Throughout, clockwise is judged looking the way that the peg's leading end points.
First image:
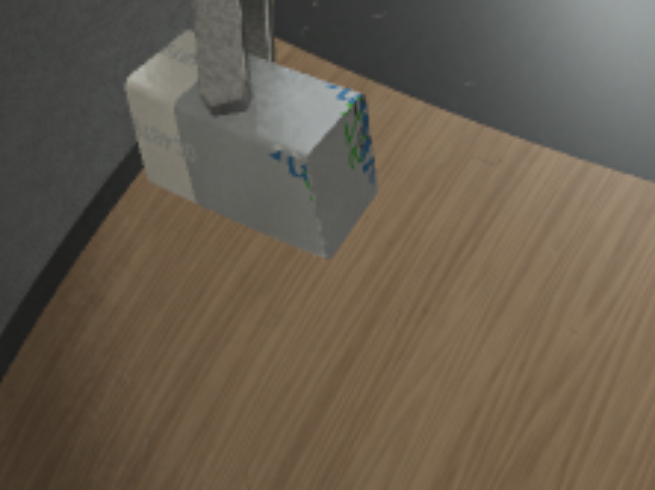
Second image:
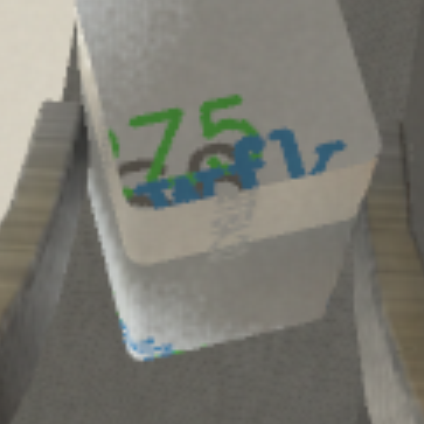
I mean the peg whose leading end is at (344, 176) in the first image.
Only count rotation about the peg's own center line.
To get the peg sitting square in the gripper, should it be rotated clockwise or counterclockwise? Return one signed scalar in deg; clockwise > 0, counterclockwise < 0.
17.8
